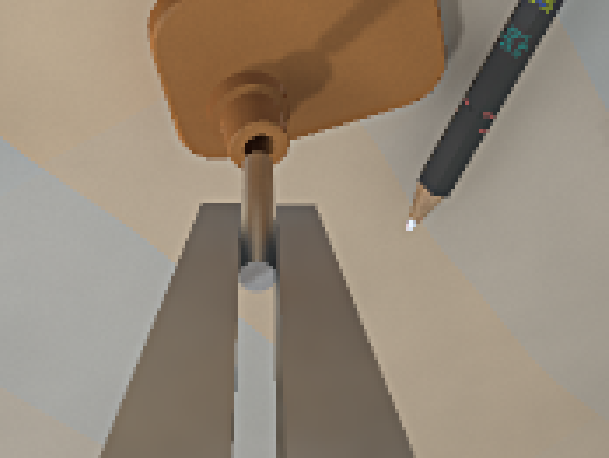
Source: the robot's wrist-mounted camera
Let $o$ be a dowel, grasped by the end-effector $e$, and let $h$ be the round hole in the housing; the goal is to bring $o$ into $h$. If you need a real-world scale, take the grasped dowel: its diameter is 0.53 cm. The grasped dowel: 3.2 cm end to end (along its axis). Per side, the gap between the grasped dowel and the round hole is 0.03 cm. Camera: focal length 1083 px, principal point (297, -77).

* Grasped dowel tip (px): (258, 165)
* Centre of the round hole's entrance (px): (259, 147)
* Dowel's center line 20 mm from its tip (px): (257, 230)
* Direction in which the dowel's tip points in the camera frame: [-0.03, -0.30, 0.95]
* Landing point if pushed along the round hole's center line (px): (250, 137)
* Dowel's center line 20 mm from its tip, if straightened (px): (282, 248)
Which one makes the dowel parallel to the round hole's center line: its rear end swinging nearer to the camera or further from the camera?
Further
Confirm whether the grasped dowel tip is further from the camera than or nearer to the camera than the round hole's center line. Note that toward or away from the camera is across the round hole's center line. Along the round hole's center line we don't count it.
Nearer
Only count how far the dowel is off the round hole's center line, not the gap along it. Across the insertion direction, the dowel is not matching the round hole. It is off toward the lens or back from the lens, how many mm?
Toward the lens, 2.9 mm.
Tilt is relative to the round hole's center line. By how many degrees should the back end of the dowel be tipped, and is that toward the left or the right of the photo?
8°, toward the right.
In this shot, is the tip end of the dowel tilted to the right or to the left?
It's tilted to the right.
